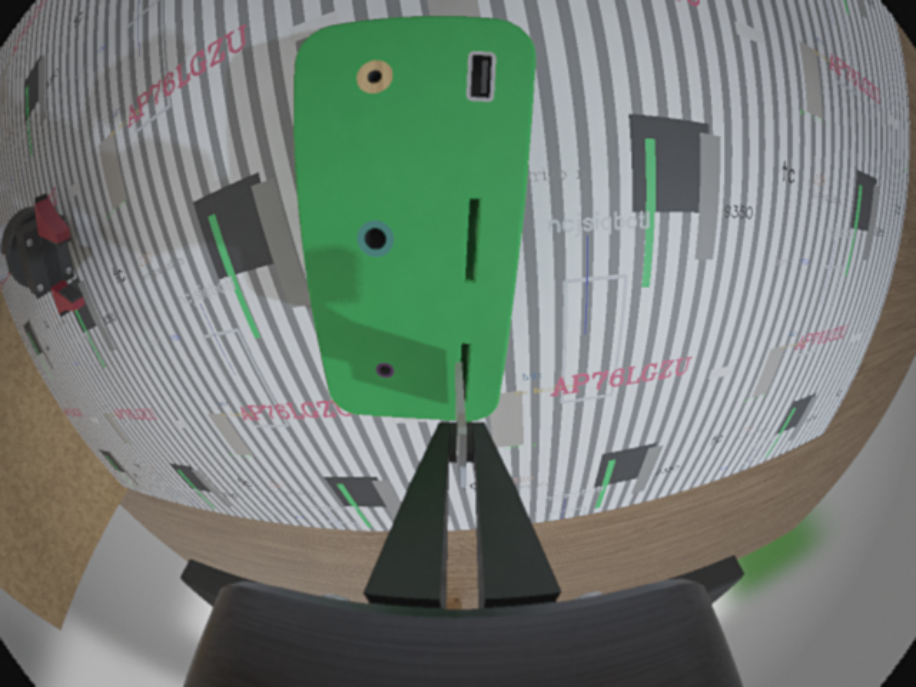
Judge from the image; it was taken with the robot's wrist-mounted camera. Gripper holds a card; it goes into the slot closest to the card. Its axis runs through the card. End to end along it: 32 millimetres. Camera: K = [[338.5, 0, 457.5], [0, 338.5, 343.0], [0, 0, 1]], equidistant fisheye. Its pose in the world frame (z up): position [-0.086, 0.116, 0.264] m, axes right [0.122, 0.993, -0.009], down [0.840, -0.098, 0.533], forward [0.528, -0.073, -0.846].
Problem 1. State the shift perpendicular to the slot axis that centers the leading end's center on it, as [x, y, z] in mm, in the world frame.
[-3.4, 2.2, 0.0]
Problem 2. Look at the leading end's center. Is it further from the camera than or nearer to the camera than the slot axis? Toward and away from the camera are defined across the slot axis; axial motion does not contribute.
Further
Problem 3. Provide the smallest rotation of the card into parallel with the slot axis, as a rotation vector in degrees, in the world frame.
[3, 0, 0]
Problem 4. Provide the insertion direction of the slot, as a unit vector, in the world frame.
[0.00, 0.00, -1.00]
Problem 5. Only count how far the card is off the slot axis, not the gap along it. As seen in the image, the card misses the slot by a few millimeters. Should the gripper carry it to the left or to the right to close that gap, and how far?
To the right, 1.8 mm
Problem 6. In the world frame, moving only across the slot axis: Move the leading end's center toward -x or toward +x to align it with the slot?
-x
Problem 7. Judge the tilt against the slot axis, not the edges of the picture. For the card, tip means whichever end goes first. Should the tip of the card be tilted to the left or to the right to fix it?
The tip should be tilted to the right.
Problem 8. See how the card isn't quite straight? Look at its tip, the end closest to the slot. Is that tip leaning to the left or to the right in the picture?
Left
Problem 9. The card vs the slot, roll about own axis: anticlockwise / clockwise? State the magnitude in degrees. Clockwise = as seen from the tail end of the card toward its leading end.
Anticlockwise, 3°
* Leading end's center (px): (458, 390)
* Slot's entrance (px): (463, 373)
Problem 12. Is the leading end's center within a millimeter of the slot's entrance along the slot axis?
No
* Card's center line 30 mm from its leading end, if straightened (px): (457, 458)
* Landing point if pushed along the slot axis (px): (458, 382)
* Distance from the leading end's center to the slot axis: 4.0 mm
